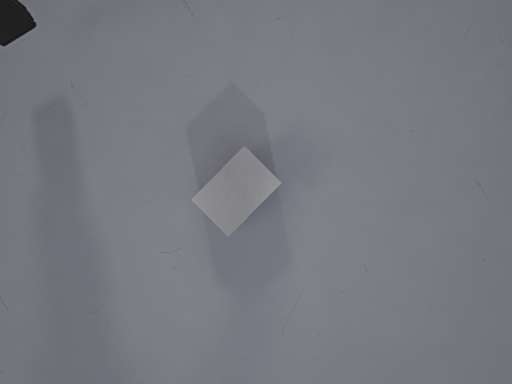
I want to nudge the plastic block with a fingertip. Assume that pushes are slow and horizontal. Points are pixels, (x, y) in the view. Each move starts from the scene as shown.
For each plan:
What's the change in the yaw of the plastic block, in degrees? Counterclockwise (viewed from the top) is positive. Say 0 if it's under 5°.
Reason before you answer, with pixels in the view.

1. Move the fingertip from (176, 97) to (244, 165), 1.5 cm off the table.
Center of mass: (237, 191)
Looking along the push, its line passes 1.2 cm left of the center of mass.
Pushing on the left turns it clockwise.
Answer: -22

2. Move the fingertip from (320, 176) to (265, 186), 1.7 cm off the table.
Center of mass: (237, 191)
The line of the push goes through the center of mass.
That leaves almost no lever to turn it.
Answer: 0
